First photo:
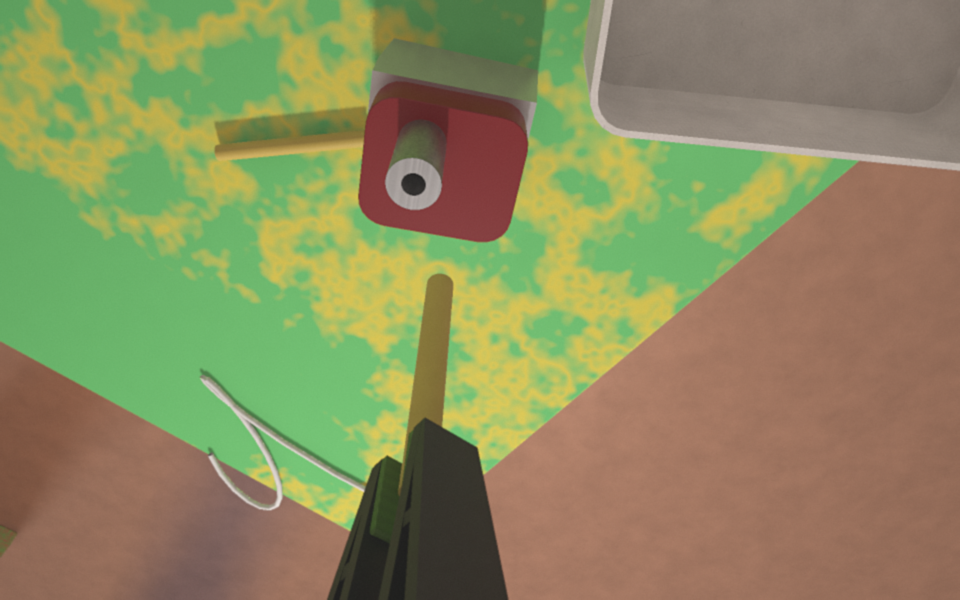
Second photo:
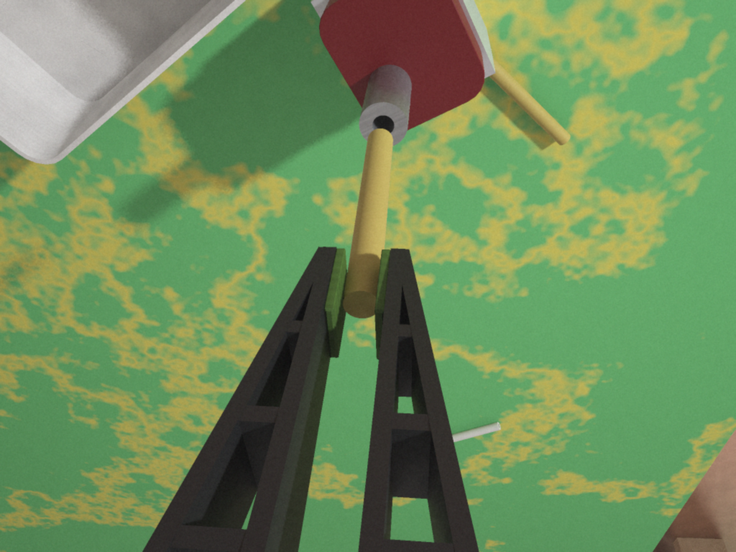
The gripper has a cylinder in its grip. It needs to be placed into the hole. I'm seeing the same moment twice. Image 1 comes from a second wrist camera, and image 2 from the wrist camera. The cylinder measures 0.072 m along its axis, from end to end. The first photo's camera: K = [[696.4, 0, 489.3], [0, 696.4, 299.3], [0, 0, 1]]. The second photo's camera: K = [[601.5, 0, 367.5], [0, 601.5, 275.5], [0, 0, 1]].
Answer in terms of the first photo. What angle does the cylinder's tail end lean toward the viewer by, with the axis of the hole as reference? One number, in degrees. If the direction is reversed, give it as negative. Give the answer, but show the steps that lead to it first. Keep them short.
If it were straight, the cylinder would be seen about 33° from end-on
It's seen about 34° from end-on
Its tail end leans 34 - 33 = 1° away from the viewer, so its tip points toward the viewer
=> -1
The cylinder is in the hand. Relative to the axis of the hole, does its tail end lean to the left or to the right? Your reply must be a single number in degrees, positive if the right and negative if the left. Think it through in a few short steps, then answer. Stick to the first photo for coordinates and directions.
Tip at (440, 284)
50 mm back along its center line: (426, 412)
If it were straight, that would be at (427, 407)
The difference has a component of 0.1 px to the left
At about 4.56 px/mm, that's 0.1 / 4.56 = 0.0 mm
Its tail end leans asin(0.0 / 50) = 0° that way
=> 0
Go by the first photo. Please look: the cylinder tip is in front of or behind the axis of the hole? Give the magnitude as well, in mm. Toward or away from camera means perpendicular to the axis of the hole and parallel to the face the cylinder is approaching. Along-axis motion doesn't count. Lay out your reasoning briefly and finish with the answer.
The first photo: tip at (440, 284), hole at (413, 184)
The second photo: tip at (380, 140), hole at (383, 125)
Let g be the gap along the axis, d the offset away from the first photo's camera, and s the offset to the right in the first photo
s ≈ 12.3 mm
In the first photo it looks 25.3 mm out along the axis: 0.42 g + 0.9 d - 0.06 s = 25.3
In the second photo it looks 4.3 mm out along the axis: 0.44 g - 0.56 d - 0.7 s = 4.3
Solving: g = 41.5 mm, d = 9.6 mm
=> behind, 9.6 mm
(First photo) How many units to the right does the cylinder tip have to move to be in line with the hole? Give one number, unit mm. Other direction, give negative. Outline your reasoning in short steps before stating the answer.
Tip at (440, 284), hole at (413, 184)
Gap along the axis ≈ 41.1 mm
Pushed straight in, it lands at (447, 217)
Its miss has a component of 38.3 px to the right
Scale that way ≈ 3.11 px/mm
Offset = 38.3 / 3.11 = 12.3 mm
=> -12.3
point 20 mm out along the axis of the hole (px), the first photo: (407, 212)
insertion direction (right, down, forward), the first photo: [0.00, -0.56, 0.83]
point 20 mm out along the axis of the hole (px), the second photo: (378, 152)
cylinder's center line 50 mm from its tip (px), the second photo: (368, 240)
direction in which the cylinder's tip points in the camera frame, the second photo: [0.07, -0.63, 0.77]
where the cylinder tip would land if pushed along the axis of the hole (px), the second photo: (389, 84)
